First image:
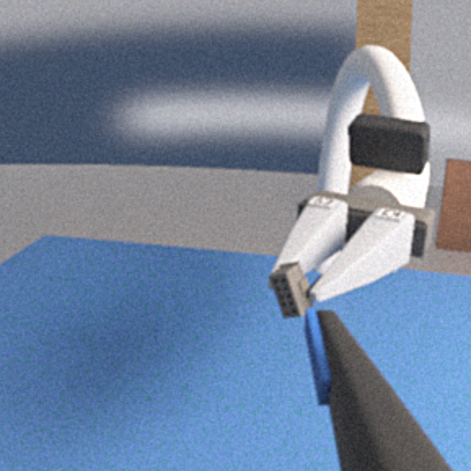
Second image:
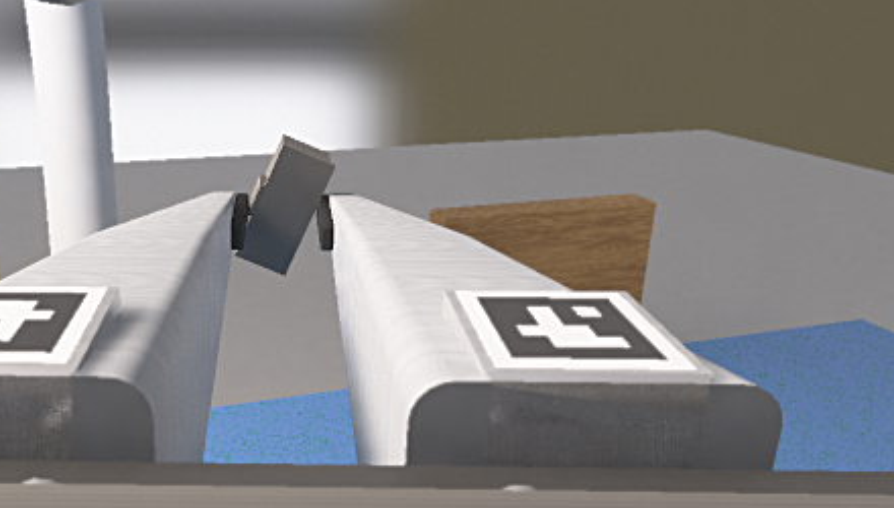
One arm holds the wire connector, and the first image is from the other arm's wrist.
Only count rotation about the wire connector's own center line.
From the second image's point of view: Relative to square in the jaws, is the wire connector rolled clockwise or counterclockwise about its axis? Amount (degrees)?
clockwise, 23°
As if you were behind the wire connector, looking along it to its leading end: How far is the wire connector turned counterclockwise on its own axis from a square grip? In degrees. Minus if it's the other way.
-23
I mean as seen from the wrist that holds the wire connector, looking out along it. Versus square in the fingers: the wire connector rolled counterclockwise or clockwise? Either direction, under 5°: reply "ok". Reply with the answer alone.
clockwise
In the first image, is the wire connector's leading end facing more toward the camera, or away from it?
toward
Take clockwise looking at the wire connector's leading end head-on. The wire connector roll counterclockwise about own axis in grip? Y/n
yes
